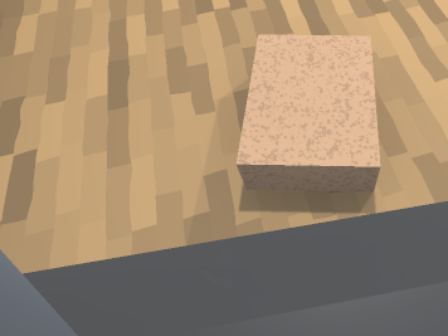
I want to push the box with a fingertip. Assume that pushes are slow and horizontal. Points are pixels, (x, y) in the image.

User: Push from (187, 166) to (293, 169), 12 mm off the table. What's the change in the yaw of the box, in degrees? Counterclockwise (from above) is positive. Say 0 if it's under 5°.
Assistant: 26
